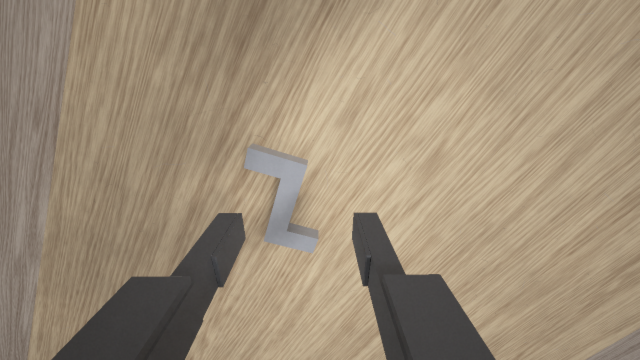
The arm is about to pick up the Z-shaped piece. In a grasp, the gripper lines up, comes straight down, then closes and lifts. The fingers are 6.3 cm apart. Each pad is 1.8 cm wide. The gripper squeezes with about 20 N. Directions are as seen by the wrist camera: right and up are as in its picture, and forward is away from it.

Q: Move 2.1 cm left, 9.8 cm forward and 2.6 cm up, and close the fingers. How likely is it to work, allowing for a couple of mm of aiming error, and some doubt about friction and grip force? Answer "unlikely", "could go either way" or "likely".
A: likely

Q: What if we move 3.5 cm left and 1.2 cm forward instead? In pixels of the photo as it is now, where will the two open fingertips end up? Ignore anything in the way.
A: (195, 222) and (294, 221)

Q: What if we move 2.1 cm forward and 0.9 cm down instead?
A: (254, 232) and (348, 232)

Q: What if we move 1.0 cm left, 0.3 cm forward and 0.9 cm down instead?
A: (229, 239) and (335, 239)

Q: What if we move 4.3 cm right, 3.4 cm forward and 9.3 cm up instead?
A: (319, 90) and (404, 90)
